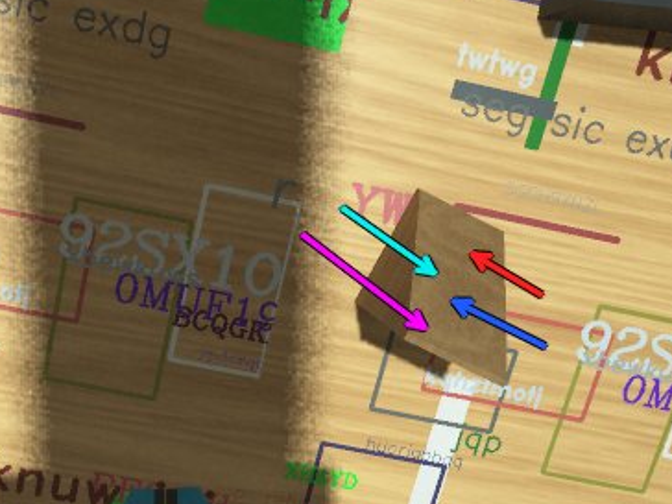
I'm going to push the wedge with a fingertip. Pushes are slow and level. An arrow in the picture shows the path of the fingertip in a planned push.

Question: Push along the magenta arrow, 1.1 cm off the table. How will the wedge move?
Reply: It slides, and turns counterclockwise by about 50° (seen from above).
